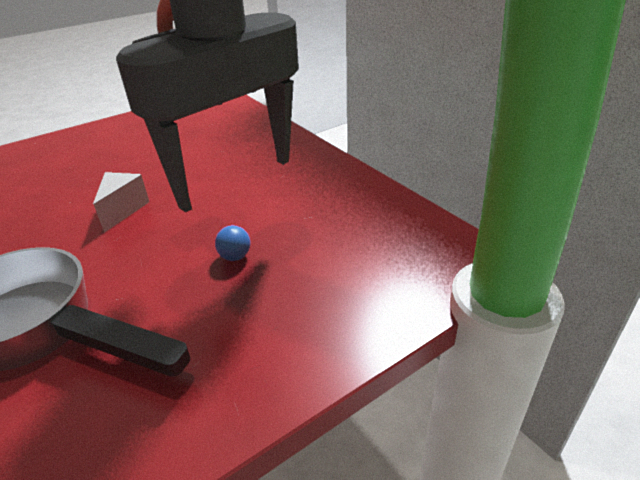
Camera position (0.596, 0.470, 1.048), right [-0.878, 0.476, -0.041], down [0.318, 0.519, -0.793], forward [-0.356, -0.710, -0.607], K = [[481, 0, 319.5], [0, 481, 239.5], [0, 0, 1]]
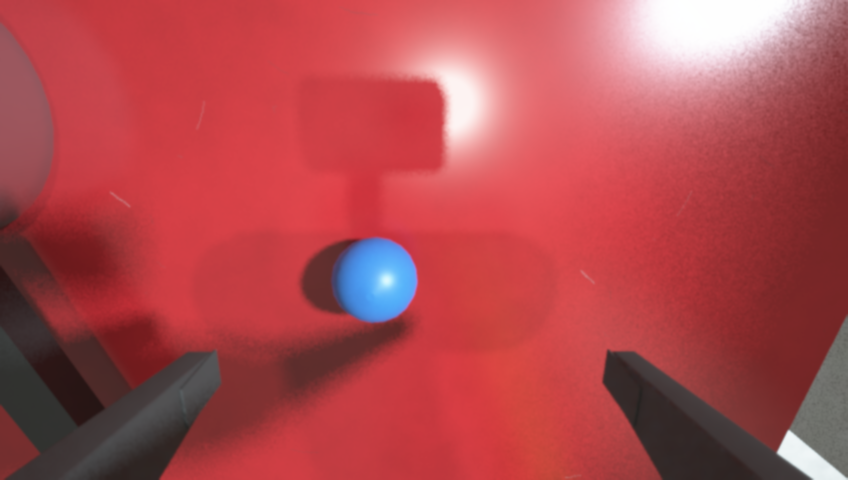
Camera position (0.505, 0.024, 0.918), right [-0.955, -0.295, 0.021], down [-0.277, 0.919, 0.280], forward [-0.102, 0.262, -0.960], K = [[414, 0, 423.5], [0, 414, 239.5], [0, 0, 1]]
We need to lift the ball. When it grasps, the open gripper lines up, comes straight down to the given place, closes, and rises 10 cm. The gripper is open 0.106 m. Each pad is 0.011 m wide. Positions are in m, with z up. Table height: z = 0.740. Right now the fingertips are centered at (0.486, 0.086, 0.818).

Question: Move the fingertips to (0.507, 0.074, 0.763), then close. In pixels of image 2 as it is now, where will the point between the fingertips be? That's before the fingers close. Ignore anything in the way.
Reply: (371, 245)

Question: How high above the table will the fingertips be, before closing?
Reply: 0.023 m

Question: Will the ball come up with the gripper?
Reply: No.
